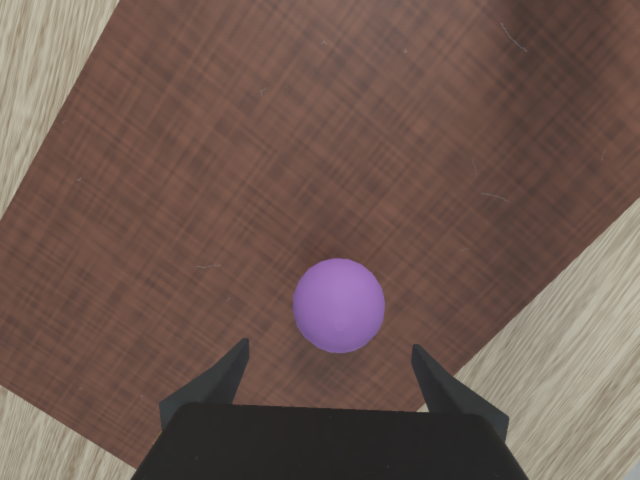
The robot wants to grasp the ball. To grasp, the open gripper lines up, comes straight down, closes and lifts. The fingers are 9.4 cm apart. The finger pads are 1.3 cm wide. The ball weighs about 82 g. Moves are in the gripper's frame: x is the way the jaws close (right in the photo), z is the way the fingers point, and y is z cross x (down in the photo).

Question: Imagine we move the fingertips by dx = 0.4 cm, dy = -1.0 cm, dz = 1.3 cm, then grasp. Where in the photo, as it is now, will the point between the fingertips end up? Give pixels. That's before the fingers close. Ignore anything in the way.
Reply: [337, 324]

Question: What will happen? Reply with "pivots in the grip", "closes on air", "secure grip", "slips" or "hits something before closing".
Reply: slips

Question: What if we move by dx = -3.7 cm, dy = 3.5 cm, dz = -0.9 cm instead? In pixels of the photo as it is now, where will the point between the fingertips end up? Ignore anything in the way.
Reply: [263, 411]

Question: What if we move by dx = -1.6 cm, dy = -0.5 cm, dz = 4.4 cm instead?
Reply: [307, 308]
